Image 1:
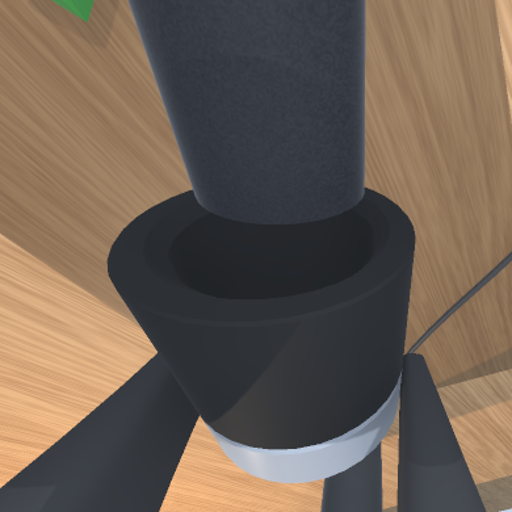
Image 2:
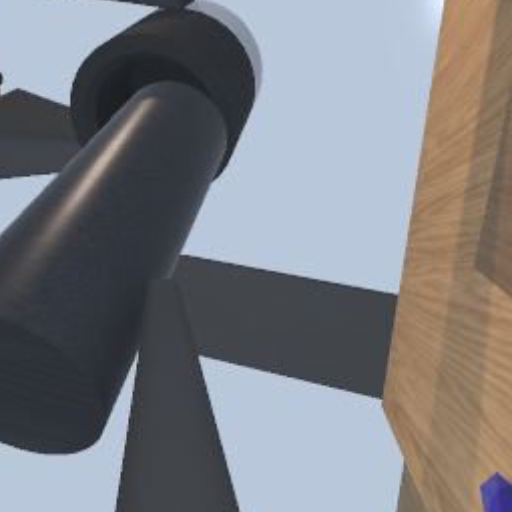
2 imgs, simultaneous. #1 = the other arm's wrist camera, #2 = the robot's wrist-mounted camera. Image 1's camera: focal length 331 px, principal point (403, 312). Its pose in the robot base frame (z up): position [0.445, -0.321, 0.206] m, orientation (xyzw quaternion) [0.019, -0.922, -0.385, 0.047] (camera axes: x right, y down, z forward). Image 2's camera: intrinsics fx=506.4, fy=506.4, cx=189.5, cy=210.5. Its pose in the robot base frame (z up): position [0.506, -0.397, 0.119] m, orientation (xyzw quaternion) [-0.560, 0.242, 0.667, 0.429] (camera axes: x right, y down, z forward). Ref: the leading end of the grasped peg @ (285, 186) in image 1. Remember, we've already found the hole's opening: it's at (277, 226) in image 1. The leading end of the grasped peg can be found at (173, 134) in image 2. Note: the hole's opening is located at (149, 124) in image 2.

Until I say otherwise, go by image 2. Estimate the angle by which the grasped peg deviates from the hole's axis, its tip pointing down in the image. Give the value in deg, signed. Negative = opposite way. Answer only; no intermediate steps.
-1.1
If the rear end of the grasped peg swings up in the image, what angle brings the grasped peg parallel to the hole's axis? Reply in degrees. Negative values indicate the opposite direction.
1.1
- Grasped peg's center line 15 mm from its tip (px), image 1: (266, 67)
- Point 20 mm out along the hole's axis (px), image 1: (240, 55)
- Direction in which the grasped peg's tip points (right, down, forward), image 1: [-0.08, 0.74, 0.67]
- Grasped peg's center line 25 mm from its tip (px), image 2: (136, 190)
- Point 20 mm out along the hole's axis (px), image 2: (118, 162)
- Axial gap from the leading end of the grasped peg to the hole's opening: 3.2 mm
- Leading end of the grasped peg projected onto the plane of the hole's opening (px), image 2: (177, 128)
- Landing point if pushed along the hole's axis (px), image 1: (288, 206)
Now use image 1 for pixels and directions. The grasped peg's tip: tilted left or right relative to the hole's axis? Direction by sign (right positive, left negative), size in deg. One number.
-1.1
